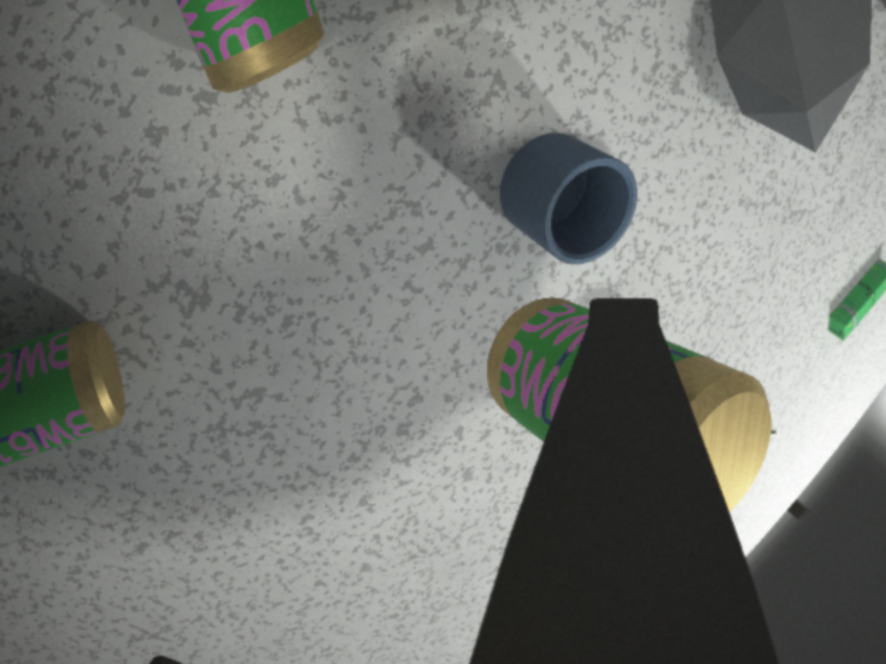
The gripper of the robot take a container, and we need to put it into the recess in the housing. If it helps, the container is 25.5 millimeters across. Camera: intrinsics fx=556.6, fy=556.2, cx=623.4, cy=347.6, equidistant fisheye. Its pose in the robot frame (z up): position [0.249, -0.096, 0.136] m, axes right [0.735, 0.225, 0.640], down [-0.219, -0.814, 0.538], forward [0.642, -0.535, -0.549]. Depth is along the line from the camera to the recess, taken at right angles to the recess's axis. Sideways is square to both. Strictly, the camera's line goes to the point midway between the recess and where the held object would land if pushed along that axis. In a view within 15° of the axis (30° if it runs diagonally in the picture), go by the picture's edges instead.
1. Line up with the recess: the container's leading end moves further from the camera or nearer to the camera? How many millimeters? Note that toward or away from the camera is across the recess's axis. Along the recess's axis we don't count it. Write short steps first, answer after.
Leading end at (538, 357), recess at (593, 212)
Gap along the axis ≈ 40.4 mm
Pushed straight in, it lands at (450, 267)
Its miss has a component of 79.2 px nearer to the camera
Scale that way ≈ 2.79 px/mm
Offset = 79.2 / 2.79 = 28.4 mm
So: Further, 28.4 mm
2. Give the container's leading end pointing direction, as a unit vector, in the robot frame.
[0.04, -0.28, -0.96]
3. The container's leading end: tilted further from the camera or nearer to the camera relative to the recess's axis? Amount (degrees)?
Further, 11°
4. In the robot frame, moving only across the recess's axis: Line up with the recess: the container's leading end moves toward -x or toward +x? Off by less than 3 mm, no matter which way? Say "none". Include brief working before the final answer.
Move toward the bottom of the picture ≈ -34.7 mm, along [-0.59, -0.80, 0.00]
Move further from the camera ≈ 28.4 mm, along [0.80, -0.59, 0.00]
x: -34.7 × -0.59 + 28.4 × 0.8 = 43.2 mm
So: +x
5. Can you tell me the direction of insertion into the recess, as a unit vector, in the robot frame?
[0.00, 0.00, -1.00]
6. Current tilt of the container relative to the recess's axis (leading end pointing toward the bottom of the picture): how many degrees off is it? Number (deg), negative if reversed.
12
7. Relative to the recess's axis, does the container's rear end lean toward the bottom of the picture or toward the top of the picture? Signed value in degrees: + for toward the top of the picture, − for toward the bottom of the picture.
12
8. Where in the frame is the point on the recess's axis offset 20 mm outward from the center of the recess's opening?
(640, 242)
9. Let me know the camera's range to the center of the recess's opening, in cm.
15.9 cm
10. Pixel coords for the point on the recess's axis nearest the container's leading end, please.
(695, 278)
